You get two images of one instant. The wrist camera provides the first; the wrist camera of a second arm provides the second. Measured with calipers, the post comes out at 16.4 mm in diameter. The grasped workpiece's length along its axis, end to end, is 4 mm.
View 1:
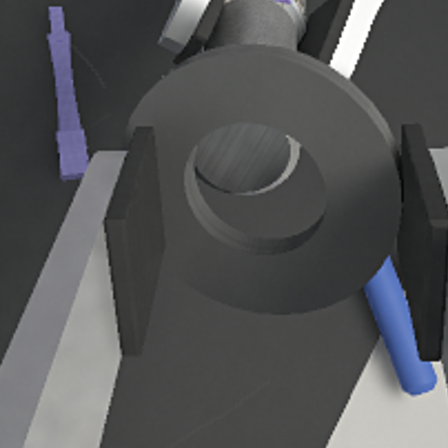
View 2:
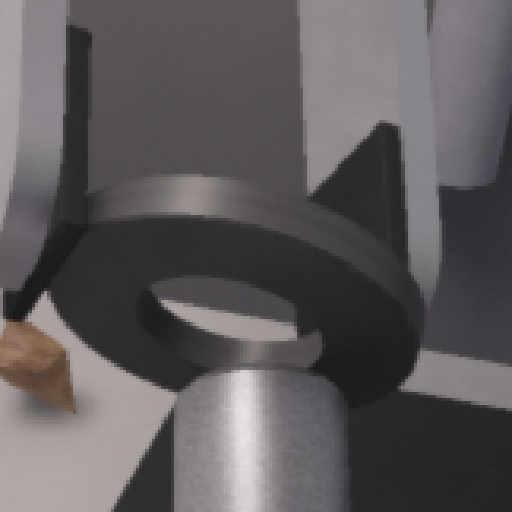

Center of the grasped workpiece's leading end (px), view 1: [261, 176]
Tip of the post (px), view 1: [240, 150]
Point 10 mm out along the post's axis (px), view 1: [236, 190]
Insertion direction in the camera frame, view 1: [0.09, -0.41, 0.91]
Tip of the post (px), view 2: [258, 393]
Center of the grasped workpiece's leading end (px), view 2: [228, 329]
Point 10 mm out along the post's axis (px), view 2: [256, 300]
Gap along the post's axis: 0.63 cm
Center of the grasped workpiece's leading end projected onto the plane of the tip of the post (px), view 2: [229, 389]
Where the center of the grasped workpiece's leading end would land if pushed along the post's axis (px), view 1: [262, 152]

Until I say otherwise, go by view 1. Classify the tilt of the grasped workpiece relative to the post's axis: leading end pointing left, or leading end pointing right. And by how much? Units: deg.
Right, 13°

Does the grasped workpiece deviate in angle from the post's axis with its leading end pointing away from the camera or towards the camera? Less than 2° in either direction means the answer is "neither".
Away

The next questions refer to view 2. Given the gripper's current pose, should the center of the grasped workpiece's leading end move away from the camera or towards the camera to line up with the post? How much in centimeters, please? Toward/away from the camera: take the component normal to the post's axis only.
Away, 0.11 cm

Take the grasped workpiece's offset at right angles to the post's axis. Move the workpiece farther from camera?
Yes

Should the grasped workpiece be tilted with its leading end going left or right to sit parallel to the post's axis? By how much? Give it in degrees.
Right, 13°
